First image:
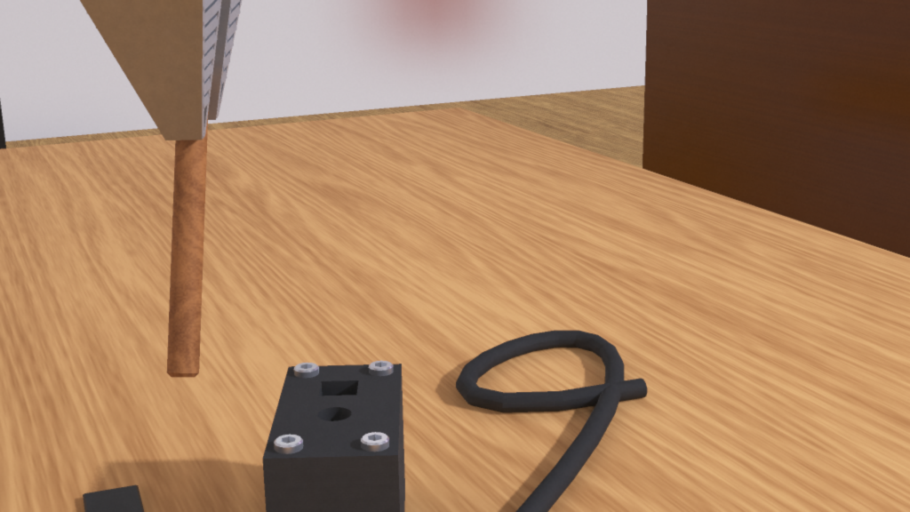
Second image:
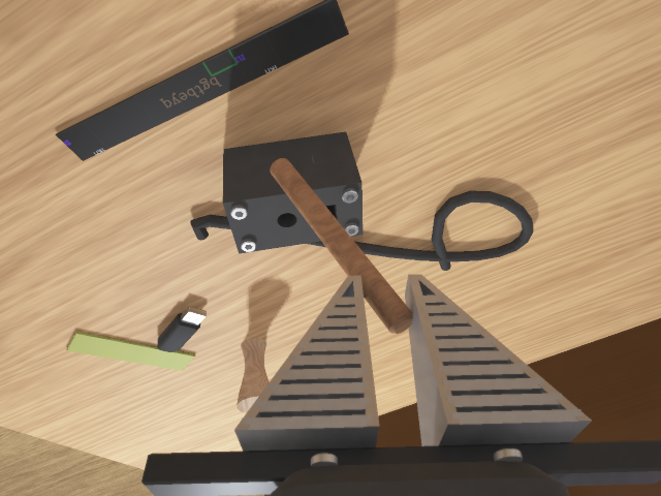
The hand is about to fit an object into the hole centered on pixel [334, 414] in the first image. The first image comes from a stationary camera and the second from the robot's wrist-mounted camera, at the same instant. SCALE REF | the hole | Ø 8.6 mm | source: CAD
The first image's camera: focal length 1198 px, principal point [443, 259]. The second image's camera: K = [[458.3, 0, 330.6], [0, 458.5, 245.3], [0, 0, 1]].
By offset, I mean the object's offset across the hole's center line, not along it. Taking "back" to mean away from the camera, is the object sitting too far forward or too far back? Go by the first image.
too far back
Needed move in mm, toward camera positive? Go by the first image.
6.7 mm
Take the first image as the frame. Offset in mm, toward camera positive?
-6.7 mm
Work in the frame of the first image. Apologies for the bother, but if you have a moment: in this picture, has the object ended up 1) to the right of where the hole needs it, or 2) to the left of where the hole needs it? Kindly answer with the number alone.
2
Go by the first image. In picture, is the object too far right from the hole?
No
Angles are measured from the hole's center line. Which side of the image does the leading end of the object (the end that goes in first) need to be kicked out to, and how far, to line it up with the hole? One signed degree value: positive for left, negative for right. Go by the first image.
-5.6°
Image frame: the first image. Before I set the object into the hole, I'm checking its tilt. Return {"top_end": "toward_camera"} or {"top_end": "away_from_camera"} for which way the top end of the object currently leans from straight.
{"top_end": "away_from_camera"}
